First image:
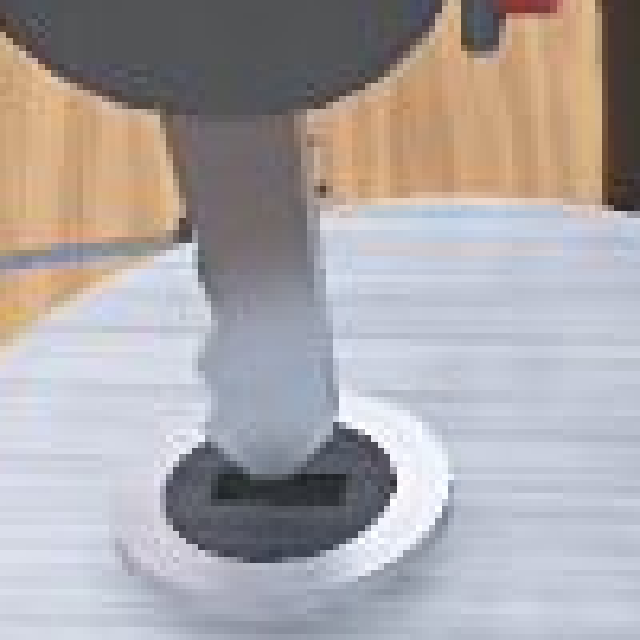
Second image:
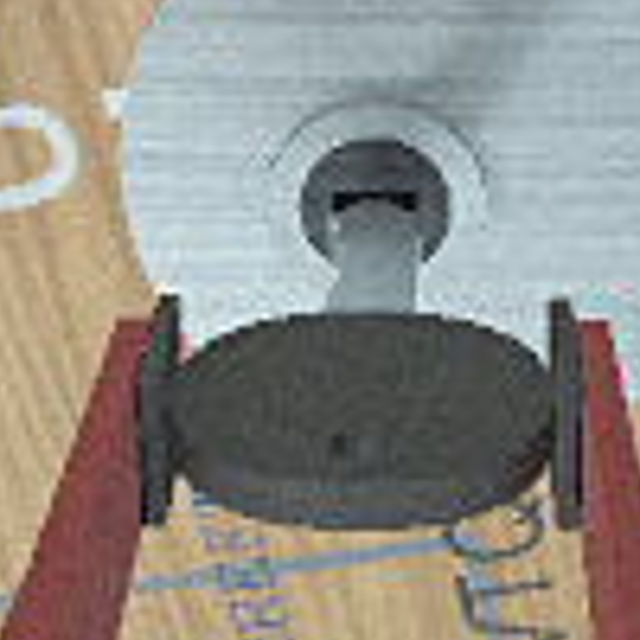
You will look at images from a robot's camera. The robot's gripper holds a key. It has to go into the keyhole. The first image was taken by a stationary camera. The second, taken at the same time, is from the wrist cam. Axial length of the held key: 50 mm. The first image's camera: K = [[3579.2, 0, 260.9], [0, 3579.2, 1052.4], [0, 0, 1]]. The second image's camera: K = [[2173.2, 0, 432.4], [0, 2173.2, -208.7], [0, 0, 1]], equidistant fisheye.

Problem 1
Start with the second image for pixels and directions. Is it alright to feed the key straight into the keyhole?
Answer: Yes. It's lined up and straight, so push it straight in.
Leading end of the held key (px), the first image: (275, 462)
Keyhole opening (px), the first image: (278, 488)
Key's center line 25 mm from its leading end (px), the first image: (226, 68)
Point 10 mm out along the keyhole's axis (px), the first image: (260, 341)
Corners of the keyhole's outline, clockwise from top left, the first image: (217, 471), (349, 474), (340, 507), (207, 502)
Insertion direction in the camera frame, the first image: [0.10, 0.69, 0.71]
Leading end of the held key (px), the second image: (375, 216)
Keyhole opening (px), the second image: (375, 208)
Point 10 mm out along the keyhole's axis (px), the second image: (372, 254)
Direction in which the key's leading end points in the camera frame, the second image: [0.00, -0.20, 0.98]
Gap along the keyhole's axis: 2 mm
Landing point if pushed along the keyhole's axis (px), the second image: (375, 208)
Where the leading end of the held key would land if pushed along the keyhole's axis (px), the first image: (278, 488)
